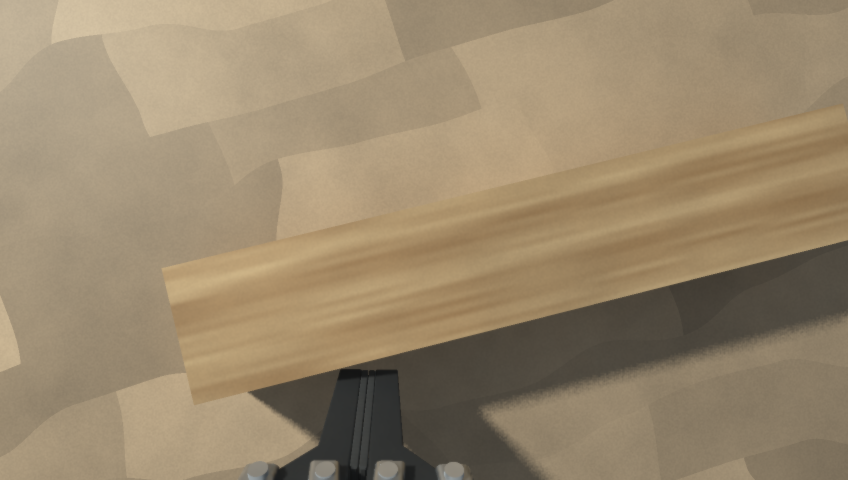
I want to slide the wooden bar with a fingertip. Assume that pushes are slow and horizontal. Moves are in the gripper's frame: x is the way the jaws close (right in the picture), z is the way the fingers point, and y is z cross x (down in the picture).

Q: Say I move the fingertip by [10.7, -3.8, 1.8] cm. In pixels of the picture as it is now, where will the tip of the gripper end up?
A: [716, 261]

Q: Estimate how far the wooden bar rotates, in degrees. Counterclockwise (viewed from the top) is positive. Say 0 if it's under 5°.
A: 0

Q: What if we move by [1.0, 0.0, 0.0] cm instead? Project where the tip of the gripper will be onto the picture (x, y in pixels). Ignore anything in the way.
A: [400, 394]

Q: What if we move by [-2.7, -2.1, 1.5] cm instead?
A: [285, 305]

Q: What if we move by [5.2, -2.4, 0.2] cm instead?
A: [549, 325]

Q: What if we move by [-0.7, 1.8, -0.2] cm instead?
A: [346, 444]
